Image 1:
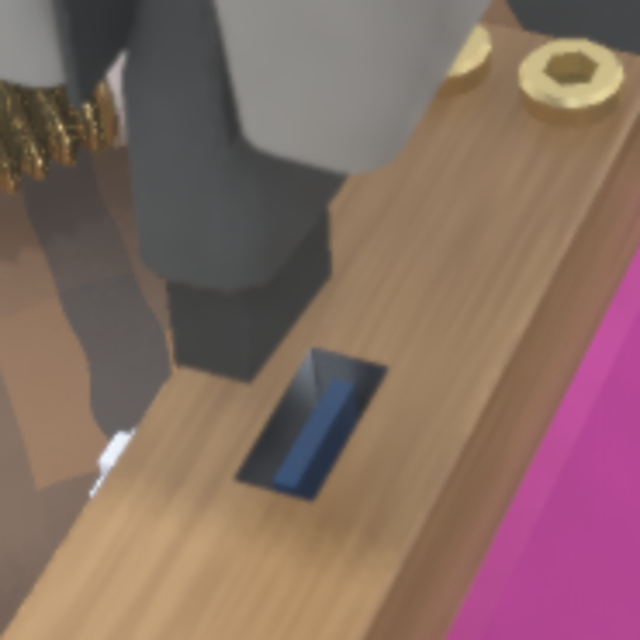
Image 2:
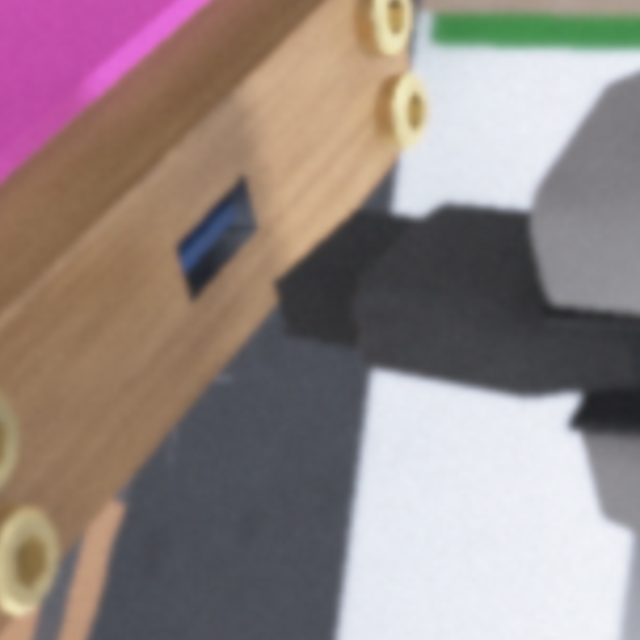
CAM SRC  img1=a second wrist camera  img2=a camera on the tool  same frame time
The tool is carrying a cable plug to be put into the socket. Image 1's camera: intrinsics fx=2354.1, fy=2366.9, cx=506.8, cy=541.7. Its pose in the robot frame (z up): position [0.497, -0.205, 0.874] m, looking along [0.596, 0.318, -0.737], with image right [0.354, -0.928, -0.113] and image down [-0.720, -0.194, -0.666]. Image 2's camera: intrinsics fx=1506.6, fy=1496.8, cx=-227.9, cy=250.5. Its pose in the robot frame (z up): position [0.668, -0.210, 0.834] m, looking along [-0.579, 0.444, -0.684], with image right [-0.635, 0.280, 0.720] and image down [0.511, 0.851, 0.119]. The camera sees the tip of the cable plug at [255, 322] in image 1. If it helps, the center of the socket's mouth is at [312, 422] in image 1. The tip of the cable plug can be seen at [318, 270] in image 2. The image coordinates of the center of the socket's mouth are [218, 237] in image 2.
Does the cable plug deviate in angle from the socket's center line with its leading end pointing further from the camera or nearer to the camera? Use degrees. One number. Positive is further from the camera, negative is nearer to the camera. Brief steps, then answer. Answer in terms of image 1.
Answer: Leading end at [255, 322]
10 mm back along its center line: [244, 169]
If it were straight, that would be at [234, 185]
The difference has a component of 15.4 px further from the camera
At about 12.52 px/mm, that's 15.4 / 12.52 = 1.2 mm
Its tail end leans asin(1.2 / 10) = 7° that way, so its leading end points nearer to the camera
Answer: -7

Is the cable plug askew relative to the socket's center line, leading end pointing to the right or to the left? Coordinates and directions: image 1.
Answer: left

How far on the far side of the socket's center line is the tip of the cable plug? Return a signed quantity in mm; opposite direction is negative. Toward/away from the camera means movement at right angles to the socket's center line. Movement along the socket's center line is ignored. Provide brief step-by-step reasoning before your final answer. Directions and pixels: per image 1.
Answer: Image 1: leading end at [255, 322], socket at [312, 422]
Image 2: leading end at [318, 270], socket at [218, 237]
Let g be the gap along the axis, d the offset away from image 1's camera, and s the offset to the right in image 1
s ≈ -2.4 mm
In image 1 it looks 5.9 mm out along the axis: 0.69 g + 0.72 d + 0.01 s = 5.9
In image 2 it looks 7.2 mm out along the axis: 0.87 g - 0.23 d - 0.44 s = 7.2
Solving: g = 7.4 mm, d = 1.2 mm
Answer: +1.2

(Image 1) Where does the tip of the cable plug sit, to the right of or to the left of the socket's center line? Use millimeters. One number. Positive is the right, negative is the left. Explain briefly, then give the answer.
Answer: Leading end at [255, 322], socket at [312, 422]
Gap along the axis ≈ 7.4 mm
Pushed straight in, it lands at [269, 413]
Its miss has a component of 41.2 px to the left
Scale that way ≈ 17.28 px/mm
Offset = 41.2 / 17.28 = 2.4 mm
Answer: -2.4

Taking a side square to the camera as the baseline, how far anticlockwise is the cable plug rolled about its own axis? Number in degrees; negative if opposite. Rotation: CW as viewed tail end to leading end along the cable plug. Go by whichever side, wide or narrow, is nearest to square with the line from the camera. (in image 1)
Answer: -28

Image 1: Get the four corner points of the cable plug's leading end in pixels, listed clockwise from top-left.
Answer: [259, 260], [332, 278], [251, 388], [174, 368]

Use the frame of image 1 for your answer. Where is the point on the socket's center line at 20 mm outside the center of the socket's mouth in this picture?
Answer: [276, 154]

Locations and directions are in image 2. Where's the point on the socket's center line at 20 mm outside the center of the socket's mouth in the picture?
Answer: [489, 248]

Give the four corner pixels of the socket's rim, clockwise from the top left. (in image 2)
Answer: [244, 172], [259, 229], [191, 304], [174, 246]

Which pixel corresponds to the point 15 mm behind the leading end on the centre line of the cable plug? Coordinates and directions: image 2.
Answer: [520, 300]

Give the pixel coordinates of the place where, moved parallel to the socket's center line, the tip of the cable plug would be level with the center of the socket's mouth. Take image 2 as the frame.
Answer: [227, 265]

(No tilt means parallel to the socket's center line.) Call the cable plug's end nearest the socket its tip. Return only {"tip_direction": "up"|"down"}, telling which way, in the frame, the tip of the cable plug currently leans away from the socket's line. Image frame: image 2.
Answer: {"tip_direction": "up"}
